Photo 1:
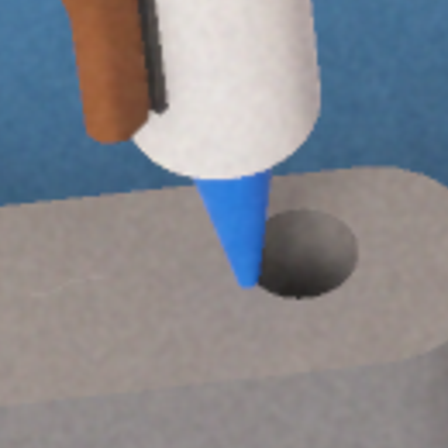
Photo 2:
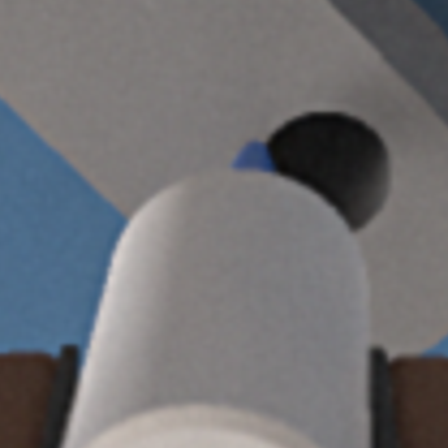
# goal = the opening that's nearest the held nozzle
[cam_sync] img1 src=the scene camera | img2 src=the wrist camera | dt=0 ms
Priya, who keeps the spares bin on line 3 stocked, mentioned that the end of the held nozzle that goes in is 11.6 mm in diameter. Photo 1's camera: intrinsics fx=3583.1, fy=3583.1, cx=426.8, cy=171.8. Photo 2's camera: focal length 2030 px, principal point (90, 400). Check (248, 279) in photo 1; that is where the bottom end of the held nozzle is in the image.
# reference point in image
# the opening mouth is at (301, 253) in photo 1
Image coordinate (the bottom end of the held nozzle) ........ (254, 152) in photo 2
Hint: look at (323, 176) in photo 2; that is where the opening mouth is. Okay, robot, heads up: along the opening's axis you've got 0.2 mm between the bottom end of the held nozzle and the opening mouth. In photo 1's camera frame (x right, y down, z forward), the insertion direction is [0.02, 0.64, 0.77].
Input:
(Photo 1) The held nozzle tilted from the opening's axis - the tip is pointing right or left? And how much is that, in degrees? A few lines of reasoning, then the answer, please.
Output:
Tip at (248, 279)
30 mm back along its center line: (223, 105)
If it were straight, that would be at (230, 98)
The difference has a component of 7.9 px left
At about 9.81 px/mm, that's 7.9 / 9.81 = 0.8 mm
Its back end leans asin(0.8 / 30) = 2° that way, so its tip points right
Answer: 2 degrees right

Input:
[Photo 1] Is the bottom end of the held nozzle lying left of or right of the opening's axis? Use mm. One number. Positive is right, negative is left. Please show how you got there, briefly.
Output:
Tip at (248, 279), opening at (301, 253)
Gap along the axis ≈ 0.2 mm
Pushed straight in, it lands at (248, 280)
Its miss has a component of 55.2 px left
Scale that way ≈ 9.19 px/mm
Offset = 55.2 / 9.19 = 6.0 mm
Answer: -6.0

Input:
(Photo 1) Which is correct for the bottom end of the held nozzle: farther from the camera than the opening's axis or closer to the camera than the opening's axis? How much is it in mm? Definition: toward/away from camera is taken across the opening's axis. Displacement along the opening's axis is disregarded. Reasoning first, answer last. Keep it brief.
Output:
Photo 1: tip at (248, 279), opening at (301, 253)
Photo 2: tip at (254, 152), opening at (323, 176)
Let g be the gap along the axis, d the offset away from photo 1's camera, and s the offset to the right in photo 1
s ≈ -6.0 mm
In photo 1 it looks -2.4 mm out along the axis: 0.62 g + 0.78 d + 0.01 s = -2.4
In photo 2 it looks -2.7 mm out along the axis: 0.36 g - 0.55 d + 0.75 s = -2.7
Solving: g = 0.2 mm, d = -3.1 mm
Answer: 3.1 mm closer

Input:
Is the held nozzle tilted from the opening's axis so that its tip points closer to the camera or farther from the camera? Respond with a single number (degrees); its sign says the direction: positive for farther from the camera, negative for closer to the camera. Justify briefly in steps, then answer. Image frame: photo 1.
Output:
If it were straight, the held nozzle would be seen about 38° from end-on
It's seen about 37° from end-on
Its back end leans 38 - 37 = 1° closer to the camera, so its tip points farther from the camera
Answer: +1
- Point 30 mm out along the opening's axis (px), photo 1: (287, 71)
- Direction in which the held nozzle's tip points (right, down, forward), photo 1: [0.04, 0.61, 0.79]
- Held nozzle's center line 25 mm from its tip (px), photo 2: (241, 260)
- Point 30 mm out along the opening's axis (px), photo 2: (334, 313)
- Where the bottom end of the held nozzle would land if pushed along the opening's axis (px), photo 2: (254, 151)
